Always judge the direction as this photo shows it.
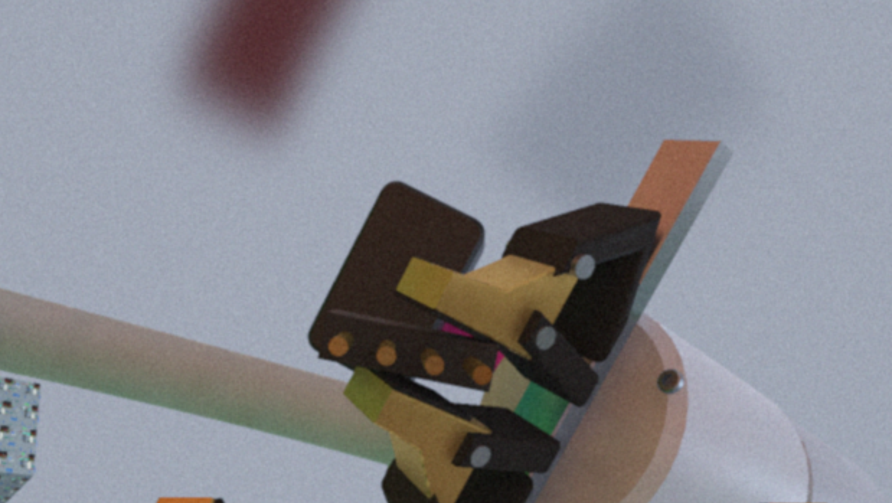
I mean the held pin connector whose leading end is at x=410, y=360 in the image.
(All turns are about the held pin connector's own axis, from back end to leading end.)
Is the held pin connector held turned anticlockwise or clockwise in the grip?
Anticlockwise
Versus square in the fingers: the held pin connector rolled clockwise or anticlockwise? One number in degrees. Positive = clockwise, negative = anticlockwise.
-16.1
